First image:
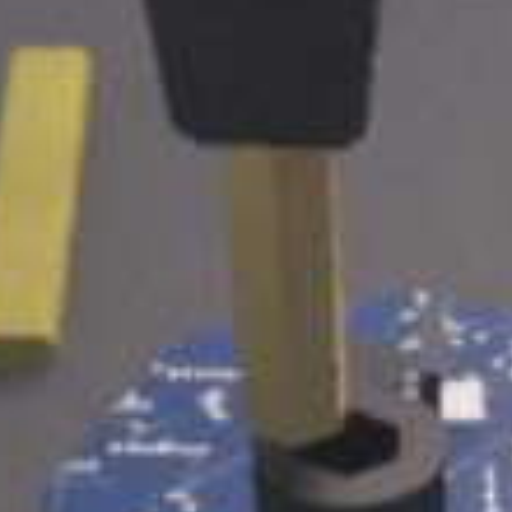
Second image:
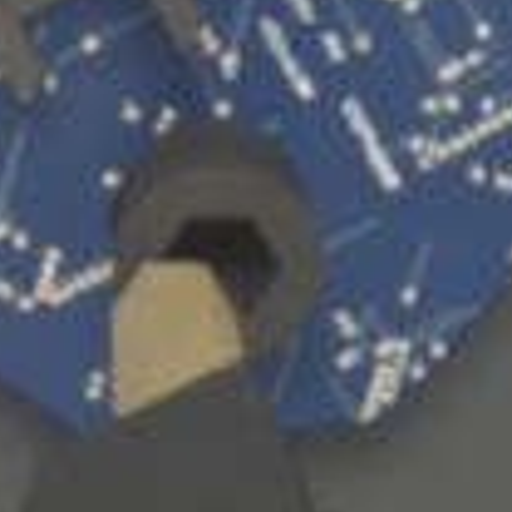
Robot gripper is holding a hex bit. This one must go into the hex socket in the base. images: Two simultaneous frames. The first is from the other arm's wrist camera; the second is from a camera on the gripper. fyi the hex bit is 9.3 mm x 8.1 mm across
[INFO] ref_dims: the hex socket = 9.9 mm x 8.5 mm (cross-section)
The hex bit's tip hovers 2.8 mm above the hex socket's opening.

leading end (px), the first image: [295, 417]
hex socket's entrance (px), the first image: [349, 442]
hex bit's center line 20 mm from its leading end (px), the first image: [282, 210]
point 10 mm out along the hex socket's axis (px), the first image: [345, 345]
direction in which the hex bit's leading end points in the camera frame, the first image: [-0.05, 0.73, 0.68]
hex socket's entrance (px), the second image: [218, 267]
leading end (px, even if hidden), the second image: [172, 310]
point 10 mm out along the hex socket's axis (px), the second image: [228, 317]
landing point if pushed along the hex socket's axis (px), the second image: [171, 297]
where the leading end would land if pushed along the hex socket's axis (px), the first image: [296, 444]
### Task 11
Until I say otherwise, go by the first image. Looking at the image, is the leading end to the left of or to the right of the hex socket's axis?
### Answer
left
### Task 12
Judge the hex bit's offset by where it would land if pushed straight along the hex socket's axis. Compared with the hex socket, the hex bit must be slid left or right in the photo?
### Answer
Right
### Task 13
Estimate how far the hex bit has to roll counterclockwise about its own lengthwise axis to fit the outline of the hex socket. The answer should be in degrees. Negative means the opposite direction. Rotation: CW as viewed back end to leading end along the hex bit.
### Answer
+1
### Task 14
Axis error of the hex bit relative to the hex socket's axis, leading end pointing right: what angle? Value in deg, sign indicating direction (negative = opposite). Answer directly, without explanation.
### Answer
0
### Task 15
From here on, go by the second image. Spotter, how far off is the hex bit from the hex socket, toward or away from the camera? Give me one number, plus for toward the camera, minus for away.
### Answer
-2 mm
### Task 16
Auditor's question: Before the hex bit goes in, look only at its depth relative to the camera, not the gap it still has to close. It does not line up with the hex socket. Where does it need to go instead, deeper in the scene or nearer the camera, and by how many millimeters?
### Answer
Nearer the camera, 2 mm
